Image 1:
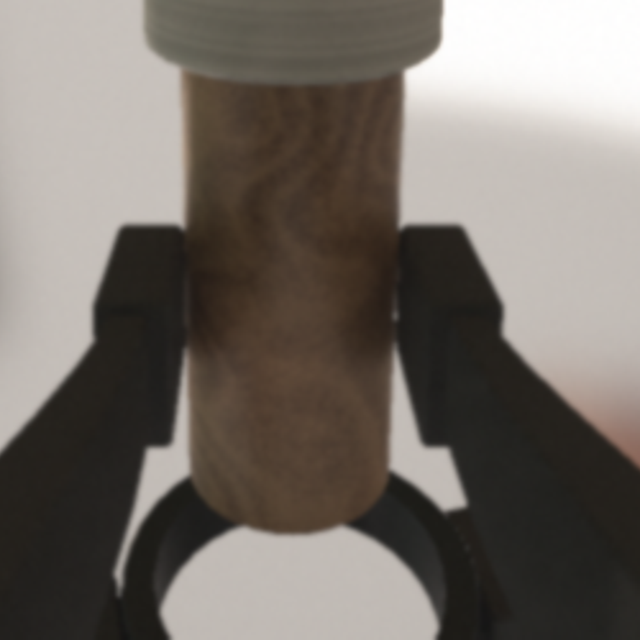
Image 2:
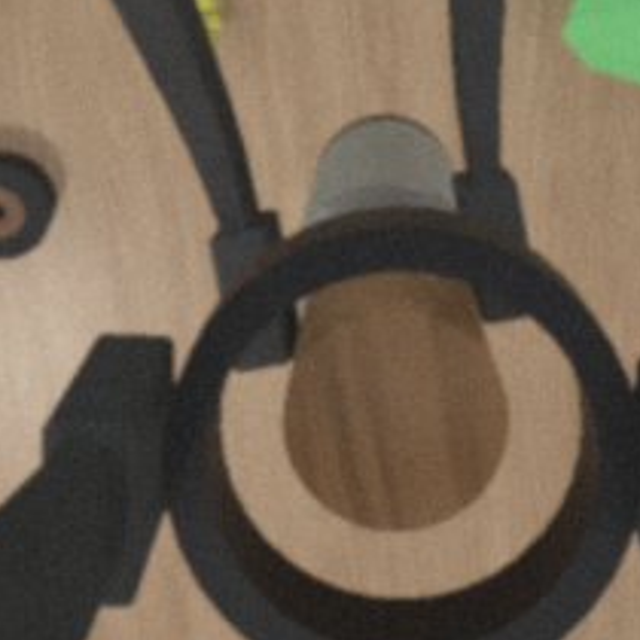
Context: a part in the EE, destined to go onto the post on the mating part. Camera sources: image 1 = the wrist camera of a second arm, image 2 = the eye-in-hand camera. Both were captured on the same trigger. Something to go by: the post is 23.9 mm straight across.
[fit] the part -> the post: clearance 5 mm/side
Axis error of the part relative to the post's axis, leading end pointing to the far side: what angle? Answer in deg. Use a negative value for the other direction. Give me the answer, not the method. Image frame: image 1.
0
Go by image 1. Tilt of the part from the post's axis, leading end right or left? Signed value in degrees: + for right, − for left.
0
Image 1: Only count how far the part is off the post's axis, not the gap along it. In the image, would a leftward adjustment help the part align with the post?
Yes
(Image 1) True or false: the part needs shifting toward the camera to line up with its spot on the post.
False
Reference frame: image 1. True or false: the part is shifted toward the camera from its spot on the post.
True
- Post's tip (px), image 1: x=288, y=455
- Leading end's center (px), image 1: x=299, y=567
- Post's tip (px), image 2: x=395, y=422
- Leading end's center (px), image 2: x=400, y=424
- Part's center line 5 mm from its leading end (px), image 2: x=402, y=446
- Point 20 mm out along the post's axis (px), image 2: x=399, y=515
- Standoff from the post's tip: 11.7 mm
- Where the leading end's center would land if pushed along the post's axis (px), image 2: x=398, y=378
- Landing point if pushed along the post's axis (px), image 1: x=300, y=484
